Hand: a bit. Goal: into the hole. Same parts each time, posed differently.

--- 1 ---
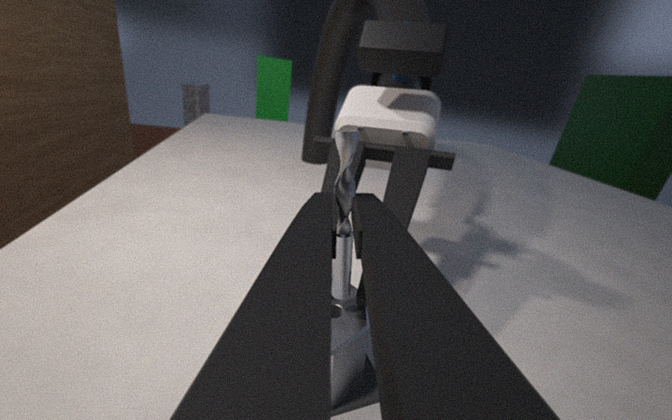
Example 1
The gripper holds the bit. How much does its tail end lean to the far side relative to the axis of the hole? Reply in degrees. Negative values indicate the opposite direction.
0
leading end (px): (340, 294)
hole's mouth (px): (333, 310)
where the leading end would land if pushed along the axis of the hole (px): (339, 309)
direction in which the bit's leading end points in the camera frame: [-0.02, 0.91, 0.42]
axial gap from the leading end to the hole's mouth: 11.5 mm

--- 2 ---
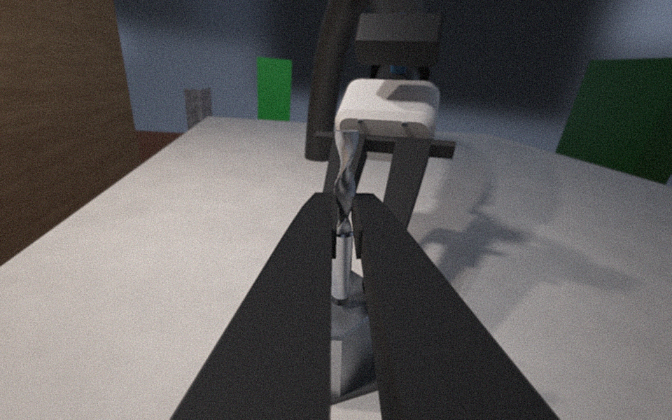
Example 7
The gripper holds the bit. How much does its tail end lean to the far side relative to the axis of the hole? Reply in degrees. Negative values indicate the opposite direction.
0
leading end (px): (340, 294)
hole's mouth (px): (340, 299)
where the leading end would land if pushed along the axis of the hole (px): (340, 305)
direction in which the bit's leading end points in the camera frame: [-0.02, 0.91, 0.42]
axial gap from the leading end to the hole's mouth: 8.1 mm

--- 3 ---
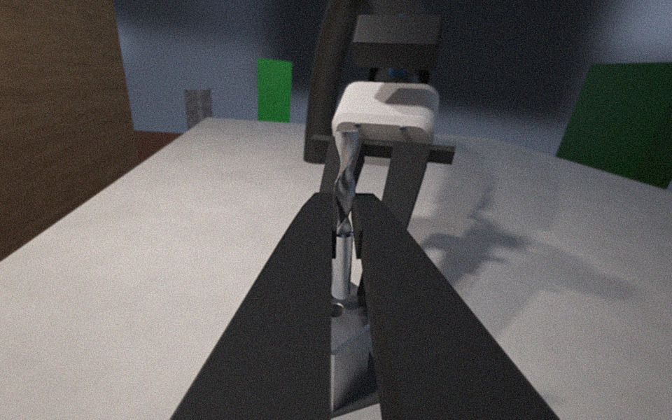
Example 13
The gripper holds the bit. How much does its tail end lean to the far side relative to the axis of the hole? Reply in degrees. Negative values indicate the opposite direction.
0
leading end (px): (340, 294)
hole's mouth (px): (334, 310)
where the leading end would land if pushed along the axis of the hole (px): (340, 307)
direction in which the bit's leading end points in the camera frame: [-0.02, 0.91, 0.42]
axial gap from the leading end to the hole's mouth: 9.3 mm

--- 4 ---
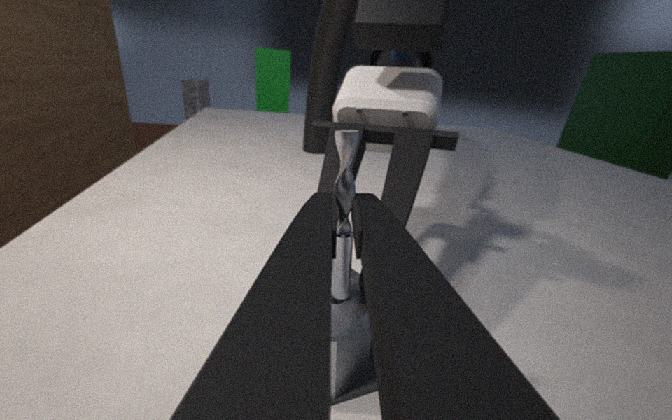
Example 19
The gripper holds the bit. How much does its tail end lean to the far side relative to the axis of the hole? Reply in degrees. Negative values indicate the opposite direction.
1
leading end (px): (340, 294)
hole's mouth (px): (336, 297)
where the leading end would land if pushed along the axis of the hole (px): (340, 295)
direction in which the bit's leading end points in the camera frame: [-0.02, 0.91, 0.42]
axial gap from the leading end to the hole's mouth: 1.0 mm

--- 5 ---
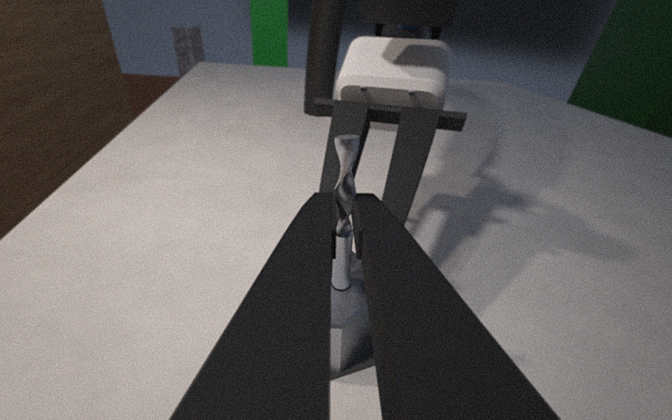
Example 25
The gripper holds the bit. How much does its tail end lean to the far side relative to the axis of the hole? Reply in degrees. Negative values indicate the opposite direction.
0
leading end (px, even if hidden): (341, 283)
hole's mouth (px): (341, 283)
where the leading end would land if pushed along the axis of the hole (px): (341, 283)
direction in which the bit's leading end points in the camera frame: [-0.02, 0.82, 0.57]
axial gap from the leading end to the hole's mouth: 0.2 mm

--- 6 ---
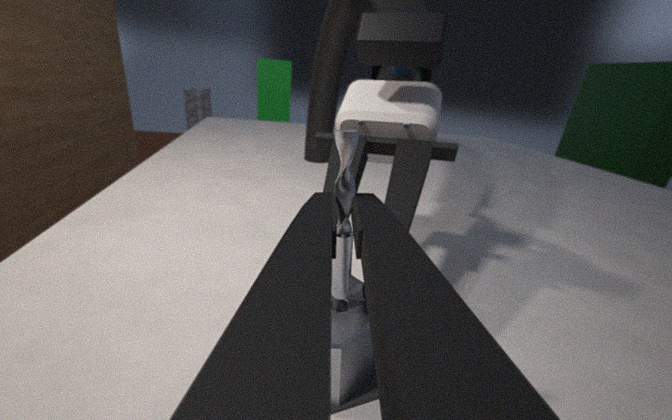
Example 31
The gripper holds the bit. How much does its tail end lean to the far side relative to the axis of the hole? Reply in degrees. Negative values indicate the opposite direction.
0
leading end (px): (340, 294)
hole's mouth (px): (340, 305)
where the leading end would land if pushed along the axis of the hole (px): (340, 305)
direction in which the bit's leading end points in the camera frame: [-0.02, 0.91, 0.42]
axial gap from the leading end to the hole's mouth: 7.8 mm

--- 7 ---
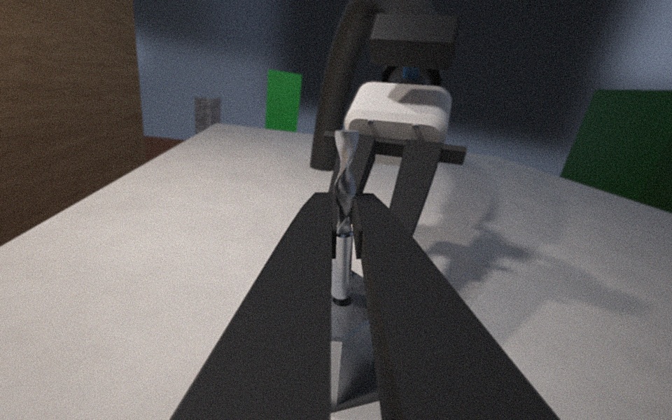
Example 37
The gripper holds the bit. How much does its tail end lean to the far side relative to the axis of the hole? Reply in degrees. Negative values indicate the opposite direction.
-3
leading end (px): (340, 294)
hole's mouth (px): (342, 299)
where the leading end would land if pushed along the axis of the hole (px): (340, 297)
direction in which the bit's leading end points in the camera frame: [-0.02, 0.91, 0.42]
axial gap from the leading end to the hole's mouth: 1.9 mm

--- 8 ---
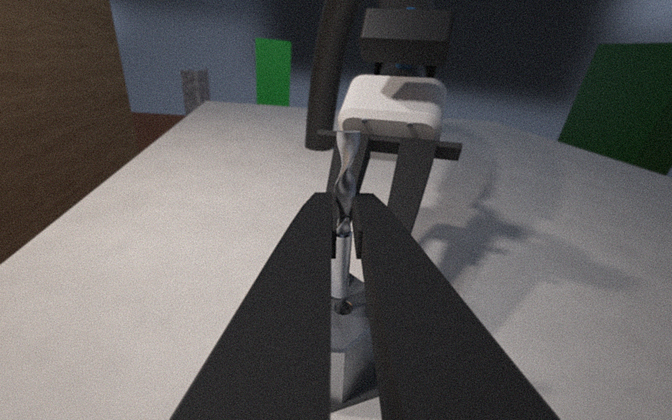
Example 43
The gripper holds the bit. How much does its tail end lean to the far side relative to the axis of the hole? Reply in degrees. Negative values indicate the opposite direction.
2
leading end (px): (338, 293)
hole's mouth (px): (343, 307)
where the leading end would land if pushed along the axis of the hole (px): (337, 308)
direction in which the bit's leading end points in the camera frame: [-0.05, 0.90, 0.44]
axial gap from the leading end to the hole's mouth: 11.9 mm
